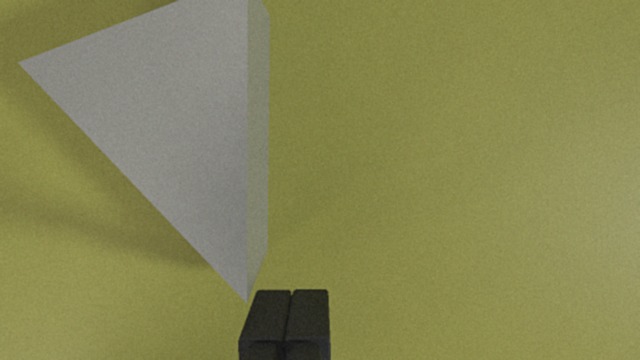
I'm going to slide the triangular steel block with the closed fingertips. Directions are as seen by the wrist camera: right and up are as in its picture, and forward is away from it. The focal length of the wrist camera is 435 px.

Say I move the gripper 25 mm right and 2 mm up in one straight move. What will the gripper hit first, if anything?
Nothing

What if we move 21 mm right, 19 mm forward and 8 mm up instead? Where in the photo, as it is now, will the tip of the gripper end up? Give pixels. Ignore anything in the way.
(361, 261)
